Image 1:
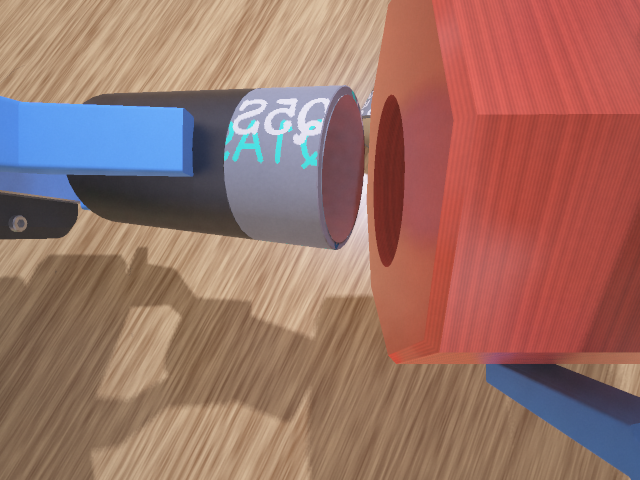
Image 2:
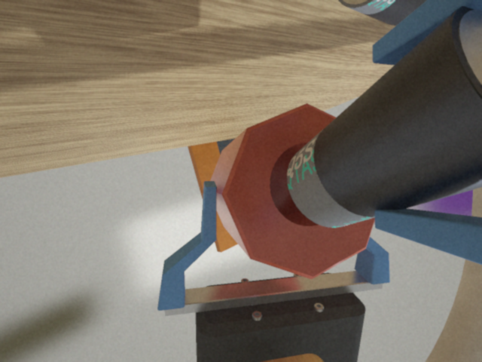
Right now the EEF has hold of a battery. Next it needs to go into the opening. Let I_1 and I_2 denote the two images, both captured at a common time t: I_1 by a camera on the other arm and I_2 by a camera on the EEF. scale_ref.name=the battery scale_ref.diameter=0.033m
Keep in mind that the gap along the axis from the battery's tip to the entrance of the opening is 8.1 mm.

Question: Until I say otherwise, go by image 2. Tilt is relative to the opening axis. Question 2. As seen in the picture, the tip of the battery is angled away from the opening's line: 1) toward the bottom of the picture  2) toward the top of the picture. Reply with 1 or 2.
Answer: 1
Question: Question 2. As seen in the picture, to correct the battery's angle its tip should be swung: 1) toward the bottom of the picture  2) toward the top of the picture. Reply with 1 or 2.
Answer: 2
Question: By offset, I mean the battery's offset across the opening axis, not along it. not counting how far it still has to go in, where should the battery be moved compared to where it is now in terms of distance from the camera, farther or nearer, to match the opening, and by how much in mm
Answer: nearer, 2.6 mm
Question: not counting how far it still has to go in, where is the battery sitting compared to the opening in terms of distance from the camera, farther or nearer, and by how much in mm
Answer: farther, 2.6 mm
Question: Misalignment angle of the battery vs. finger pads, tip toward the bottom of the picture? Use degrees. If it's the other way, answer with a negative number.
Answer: +19
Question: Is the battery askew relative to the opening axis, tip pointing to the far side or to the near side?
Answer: near side
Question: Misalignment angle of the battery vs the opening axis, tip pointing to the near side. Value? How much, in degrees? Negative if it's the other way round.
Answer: +6
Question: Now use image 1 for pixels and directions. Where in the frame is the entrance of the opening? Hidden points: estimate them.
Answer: [385, 184]
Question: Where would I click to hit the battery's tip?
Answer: [346, 171]
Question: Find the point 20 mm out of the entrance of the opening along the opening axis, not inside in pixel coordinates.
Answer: [289, 184]
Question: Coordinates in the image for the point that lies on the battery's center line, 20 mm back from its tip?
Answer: [261, 167]
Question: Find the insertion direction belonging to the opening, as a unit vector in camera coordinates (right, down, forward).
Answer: [1.00, 0.00, 0.00]
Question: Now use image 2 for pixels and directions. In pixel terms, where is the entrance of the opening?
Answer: [309, 184]
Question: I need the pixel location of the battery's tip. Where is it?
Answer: [325, 184]
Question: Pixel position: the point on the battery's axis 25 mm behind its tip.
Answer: [374, 157]
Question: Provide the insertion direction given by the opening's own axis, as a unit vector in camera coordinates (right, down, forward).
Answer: [-0.21, 0.01, 0.98]
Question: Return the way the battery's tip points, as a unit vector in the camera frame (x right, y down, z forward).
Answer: [-0.29, 0.34, 0.89]
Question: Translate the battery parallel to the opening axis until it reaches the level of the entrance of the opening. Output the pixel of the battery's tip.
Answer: [315, 184]
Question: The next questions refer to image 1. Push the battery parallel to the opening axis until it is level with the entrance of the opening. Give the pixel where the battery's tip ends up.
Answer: [385, 171]
